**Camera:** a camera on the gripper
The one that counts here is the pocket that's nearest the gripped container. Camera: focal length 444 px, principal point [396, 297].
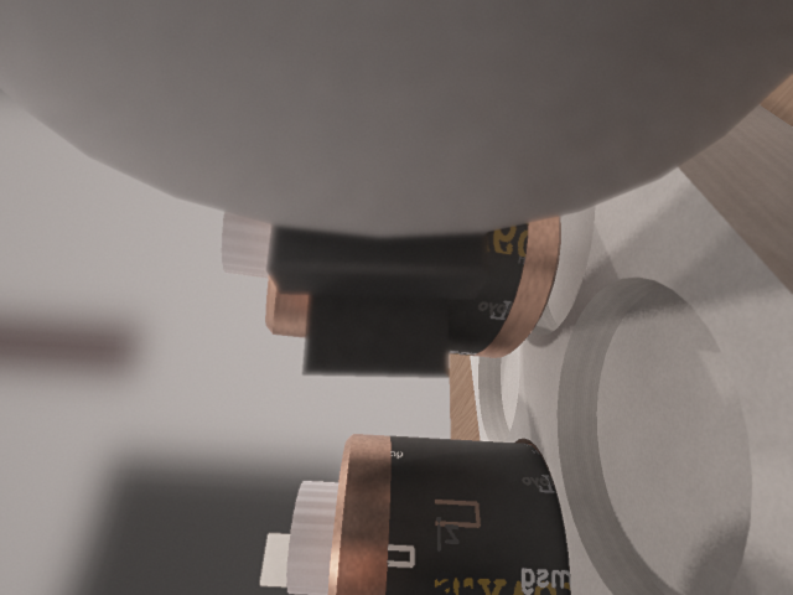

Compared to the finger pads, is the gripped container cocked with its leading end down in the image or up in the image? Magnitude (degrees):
Down, 2 degrees

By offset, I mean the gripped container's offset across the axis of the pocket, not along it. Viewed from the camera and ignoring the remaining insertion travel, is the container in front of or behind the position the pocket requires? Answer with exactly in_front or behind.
in_front

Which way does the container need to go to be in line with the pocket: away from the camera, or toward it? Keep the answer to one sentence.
It needs to go away from the camera.

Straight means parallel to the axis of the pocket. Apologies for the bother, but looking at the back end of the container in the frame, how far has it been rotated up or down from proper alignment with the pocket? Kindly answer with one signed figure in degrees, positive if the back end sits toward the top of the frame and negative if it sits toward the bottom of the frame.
+5°

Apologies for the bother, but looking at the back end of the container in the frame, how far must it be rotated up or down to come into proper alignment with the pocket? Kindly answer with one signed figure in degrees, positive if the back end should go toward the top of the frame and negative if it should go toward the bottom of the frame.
-5°

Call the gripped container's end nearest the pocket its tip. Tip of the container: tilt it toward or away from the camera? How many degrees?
Toward, 11°
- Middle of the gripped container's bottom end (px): [507, 261]
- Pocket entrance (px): [546, 233]
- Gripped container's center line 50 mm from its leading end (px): [342, 235]
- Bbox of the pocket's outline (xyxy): [514, 125, 595, 335]
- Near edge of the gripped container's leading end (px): [557, 271]
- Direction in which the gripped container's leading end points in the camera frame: [0.96, 0.13, 0.23]
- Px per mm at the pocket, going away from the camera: 1.2

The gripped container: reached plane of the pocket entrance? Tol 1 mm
No
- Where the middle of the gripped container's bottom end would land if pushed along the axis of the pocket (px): [544, 264]
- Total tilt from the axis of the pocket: 12 degrees
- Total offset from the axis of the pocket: 9.4 mm
